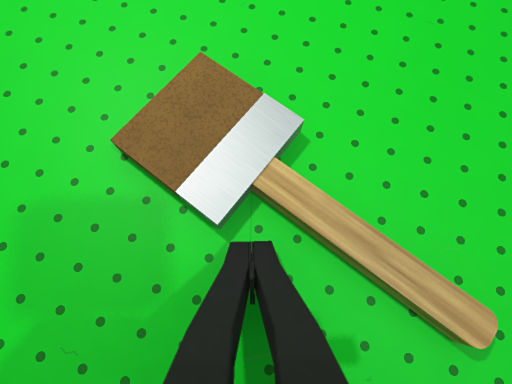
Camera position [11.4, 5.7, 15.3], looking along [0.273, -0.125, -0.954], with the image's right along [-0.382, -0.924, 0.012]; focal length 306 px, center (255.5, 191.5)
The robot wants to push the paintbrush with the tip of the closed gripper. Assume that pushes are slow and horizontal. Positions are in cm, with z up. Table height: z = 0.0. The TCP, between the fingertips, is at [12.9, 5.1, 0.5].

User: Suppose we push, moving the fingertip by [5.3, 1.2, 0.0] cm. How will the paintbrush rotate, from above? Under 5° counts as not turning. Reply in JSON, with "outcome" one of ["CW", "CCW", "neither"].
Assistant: {"outcome": "CW"}
